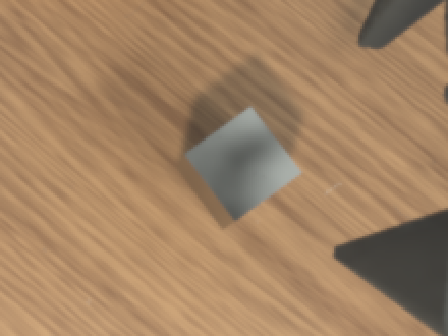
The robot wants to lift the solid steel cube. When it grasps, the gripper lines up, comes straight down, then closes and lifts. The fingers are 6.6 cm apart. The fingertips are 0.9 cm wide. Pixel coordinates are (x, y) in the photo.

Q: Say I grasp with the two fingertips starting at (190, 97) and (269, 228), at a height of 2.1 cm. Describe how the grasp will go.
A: It's held firmly, and lifts cleanly.
